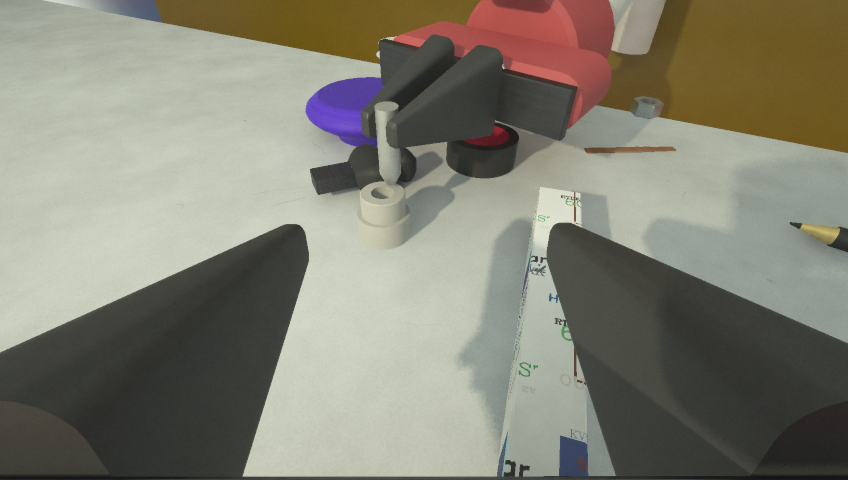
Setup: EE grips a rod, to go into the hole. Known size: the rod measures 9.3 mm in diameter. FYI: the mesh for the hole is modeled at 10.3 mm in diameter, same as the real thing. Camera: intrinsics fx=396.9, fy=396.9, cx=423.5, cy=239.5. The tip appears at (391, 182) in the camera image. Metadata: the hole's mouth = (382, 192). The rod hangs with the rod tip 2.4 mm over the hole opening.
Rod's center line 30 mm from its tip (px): (387, 119)
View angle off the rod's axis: 56°
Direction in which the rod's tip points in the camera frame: [0.00, 0.74, 0.67]
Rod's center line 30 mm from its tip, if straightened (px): (388, 117)
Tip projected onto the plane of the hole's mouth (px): (391, 187)
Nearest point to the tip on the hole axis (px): (382, 187)
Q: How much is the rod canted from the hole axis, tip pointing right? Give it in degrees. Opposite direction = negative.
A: 1
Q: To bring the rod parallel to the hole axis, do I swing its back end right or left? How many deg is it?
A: Right, 1°
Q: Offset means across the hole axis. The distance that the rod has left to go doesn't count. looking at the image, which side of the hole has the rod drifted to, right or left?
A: right
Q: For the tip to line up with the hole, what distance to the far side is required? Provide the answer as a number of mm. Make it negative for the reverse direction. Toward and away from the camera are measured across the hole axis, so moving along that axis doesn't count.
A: -4
